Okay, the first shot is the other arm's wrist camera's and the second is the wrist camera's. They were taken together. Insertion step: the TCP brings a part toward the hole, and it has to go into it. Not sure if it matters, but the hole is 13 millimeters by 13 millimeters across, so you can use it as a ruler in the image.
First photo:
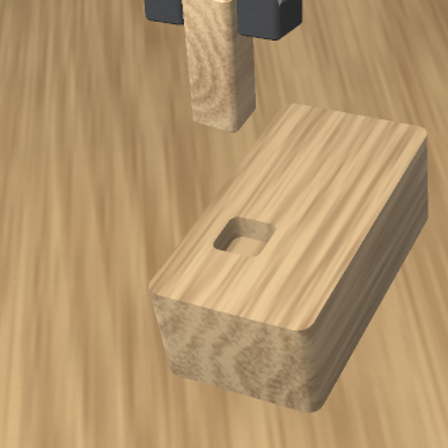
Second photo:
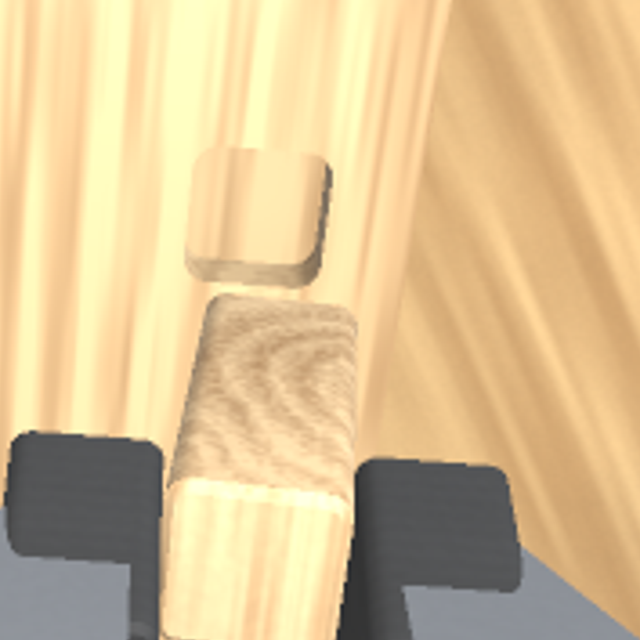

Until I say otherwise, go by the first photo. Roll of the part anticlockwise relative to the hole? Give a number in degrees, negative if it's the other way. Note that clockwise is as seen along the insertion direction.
0
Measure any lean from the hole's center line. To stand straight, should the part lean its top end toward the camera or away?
away
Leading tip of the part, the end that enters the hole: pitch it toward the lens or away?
Toward the lens
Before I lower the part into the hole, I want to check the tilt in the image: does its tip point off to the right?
No
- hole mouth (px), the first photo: [244, 236]
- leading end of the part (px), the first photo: [224, 115]
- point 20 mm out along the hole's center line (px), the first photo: [233, 172]
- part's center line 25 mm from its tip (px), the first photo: [218, 17]
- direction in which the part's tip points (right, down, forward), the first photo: [0.01, 0.66, 0.76]
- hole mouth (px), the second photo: [257, 218]
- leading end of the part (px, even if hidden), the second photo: [275, 367]
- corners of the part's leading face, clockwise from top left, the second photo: [216, 297], [349, 312], [331, 435], [203, 420]
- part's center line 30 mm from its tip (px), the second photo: [253, 549]
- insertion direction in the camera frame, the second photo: [0.03, -0.51, 0.86]
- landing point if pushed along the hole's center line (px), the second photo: [254, 217]
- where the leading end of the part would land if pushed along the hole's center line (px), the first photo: [245, 236]
